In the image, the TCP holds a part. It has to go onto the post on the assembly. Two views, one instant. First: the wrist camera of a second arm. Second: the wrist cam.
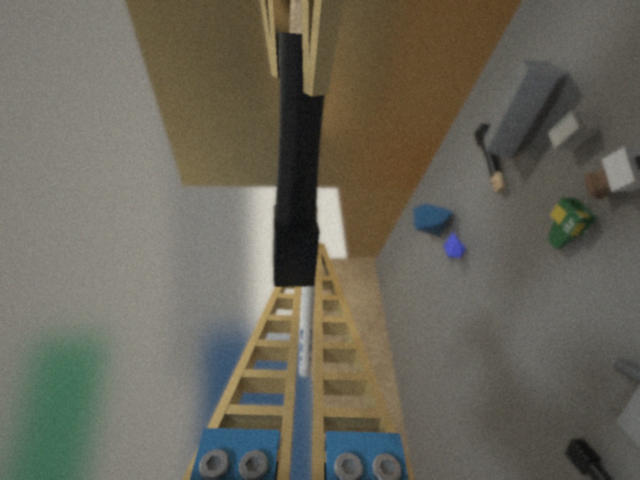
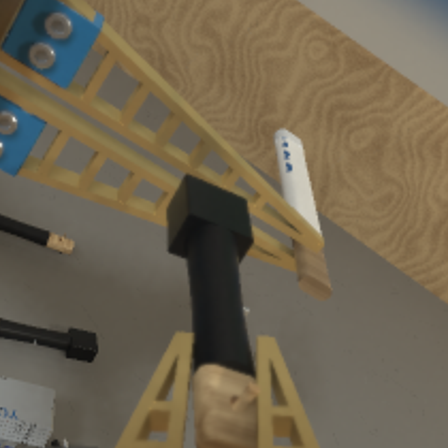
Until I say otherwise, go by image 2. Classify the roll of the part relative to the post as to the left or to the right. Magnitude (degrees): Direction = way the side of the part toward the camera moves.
left, 7°

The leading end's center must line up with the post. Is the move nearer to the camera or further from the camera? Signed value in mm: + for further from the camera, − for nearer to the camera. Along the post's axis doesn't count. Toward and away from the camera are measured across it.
29.3

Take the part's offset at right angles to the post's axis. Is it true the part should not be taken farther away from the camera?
No

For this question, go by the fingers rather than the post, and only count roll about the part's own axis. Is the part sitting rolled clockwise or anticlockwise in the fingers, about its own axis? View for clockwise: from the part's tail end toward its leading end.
clockwise

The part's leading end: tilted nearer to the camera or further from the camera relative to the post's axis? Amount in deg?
nearer, 5°

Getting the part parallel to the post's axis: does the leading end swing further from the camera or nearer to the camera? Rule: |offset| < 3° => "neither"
further

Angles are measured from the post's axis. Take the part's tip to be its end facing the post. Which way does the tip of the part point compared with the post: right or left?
Left

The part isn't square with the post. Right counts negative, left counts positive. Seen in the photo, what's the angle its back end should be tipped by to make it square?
3°

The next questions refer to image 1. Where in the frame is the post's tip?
(311, 210)

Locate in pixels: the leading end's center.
(292, 270)

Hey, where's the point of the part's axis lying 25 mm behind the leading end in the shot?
(296, 192)

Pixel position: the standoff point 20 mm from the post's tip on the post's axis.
(313, 162)

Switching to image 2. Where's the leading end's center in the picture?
(206, 204)

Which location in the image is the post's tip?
(315, 288)

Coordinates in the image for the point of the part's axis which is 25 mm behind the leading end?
(213, 265)

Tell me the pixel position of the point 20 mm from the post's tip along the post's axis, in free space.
(323, 333)

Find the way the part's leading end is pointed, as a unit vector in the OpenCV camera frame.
[-0.10, -0.67, 0.73]

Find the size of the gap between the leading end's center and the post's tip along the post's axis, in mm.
1.6 mm

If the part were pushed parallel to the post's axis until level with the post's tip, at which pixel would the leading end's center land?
(206, 201)

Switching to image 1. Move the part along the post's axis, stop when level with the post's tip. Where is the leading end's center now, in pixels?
(292, 274)

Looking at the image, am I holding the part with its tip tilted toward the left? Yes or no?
Yes

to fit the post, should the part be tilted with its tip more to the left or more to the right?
right
